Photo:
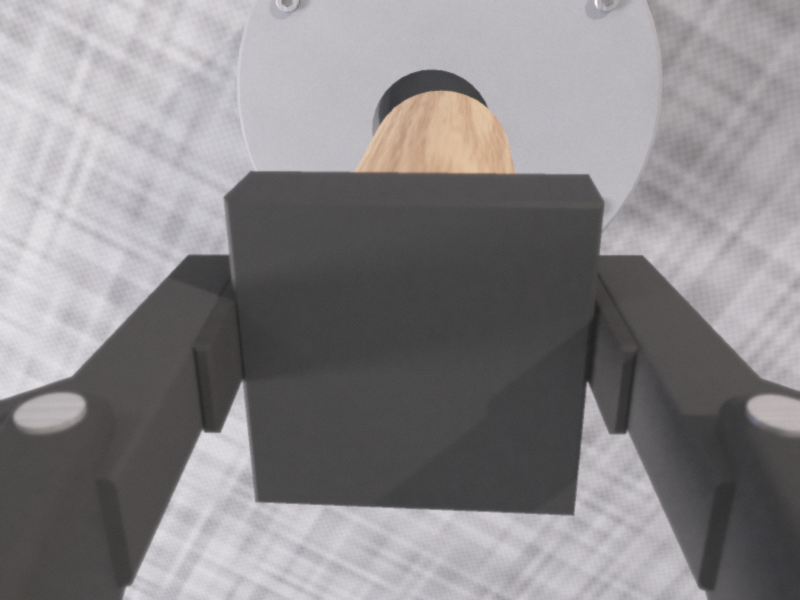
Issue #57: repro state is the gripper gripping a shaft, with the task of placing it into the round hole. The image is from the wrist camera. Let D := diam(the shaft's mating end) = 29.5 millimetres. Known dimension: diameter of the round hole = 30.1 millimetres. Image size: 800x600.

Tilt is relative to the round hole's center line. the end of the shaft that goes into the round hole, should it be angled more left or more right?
right

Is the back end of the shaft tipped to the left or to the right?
right

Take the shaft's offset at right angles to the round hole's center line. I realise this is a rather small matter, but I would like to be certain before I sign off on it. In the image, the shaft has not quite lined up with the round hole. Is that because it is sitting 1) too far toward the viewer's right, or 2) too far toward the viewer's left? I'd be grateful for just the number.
1

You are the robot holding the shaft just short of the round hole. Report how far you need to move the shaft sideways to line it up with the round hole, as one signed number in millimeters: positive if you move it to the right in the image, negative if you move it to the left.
-4 mm

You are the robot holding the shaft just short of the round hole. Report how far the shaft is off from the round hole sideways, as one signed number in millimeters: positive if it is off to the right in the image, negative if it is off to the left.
+4 mm
